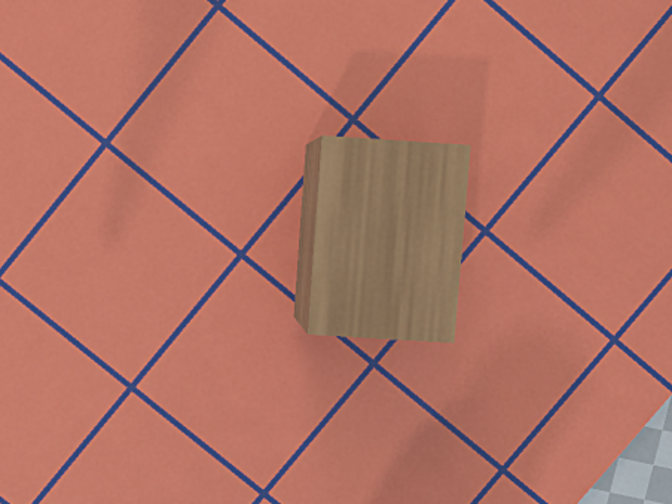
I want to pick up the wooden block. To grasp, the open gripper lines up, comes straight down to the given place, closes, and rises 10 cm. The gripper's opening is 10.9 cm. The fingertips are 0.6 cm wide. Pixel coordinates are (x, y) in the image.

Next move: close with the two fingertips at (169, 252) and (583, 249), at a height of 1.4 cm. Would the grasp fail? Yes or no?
No
